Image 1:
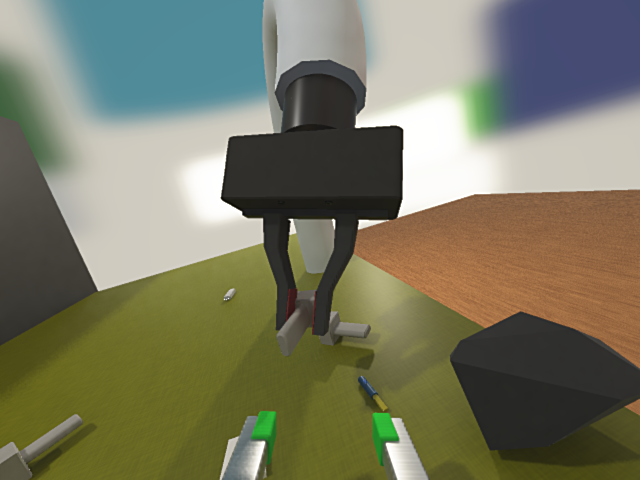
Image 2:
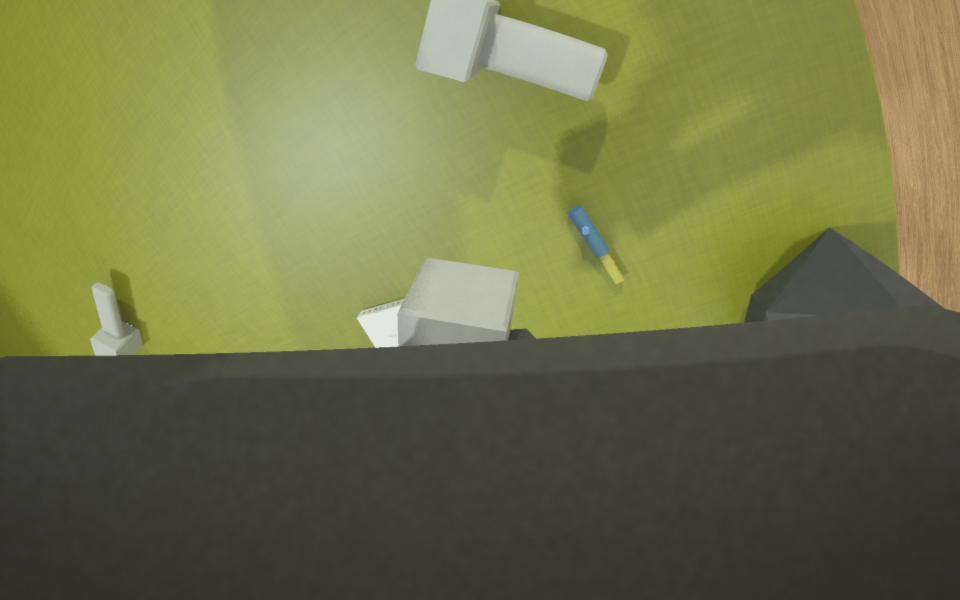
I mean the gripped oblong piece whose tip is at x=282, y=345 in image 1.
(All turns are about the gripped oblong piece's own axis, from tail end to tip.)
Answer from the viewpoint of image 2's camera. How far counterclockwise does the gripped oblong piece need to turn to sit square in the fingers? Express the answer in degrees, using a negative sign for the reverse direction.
13
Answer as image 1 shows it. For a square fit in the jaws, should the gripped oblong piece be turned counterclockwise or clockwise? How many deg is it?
clockwise, 13°
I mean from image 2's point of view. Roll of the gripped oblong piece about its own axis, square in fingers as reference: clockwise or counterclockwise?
clockwise
